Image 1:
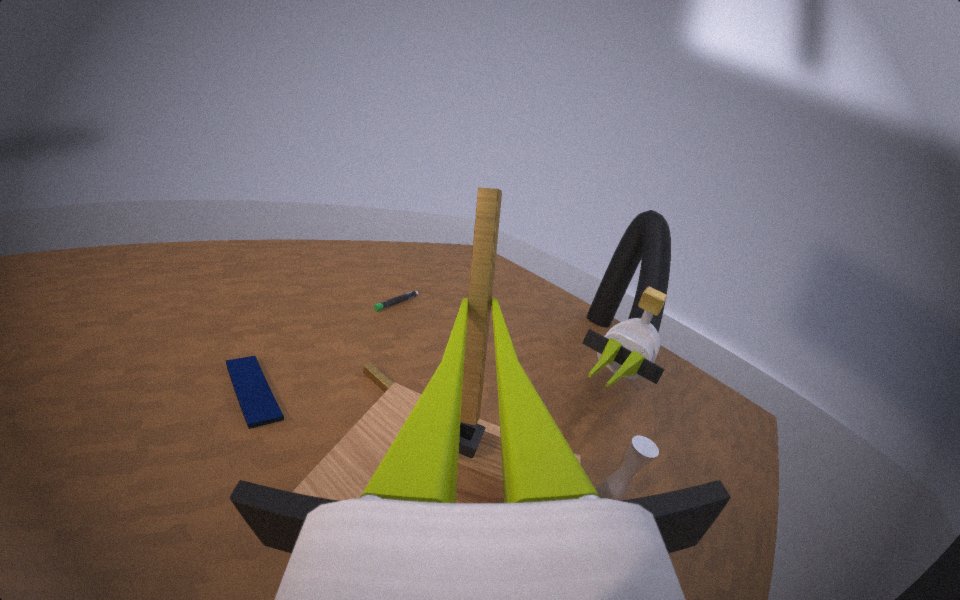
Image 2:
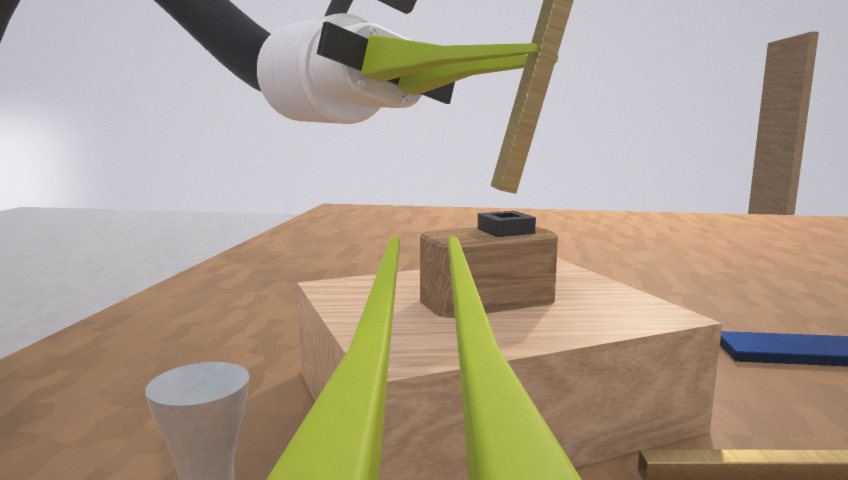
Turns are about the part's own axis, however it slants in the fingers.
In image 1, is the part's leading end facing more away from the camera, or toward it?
away
